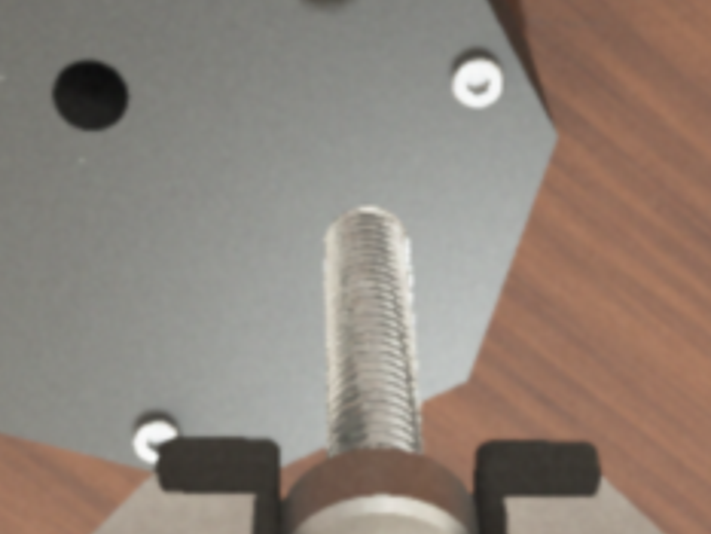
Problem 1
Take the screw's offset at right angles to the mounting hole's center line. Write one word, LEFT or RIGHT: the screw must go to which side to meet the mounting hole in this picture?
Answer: LEFT
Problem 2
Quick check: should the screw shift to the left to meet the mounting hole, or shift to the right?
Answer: It should shift to the left.
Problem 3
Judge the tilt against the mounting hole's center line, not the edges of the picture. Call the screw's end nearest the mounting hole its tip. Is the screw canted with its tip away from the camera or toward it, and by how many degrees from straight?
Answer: Tip toward the camera, 7°
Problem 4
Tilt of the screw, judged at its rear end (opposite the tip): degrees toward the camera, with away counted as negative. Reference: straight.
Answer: -7°
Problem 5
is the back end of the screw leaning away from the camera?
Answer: yes
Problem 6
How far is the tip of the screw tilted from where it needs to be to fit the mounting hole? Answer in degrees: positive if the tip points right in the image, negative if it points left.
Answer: -2°
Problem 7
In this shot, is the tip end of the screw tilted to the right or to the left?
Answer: It's tilted to the left.
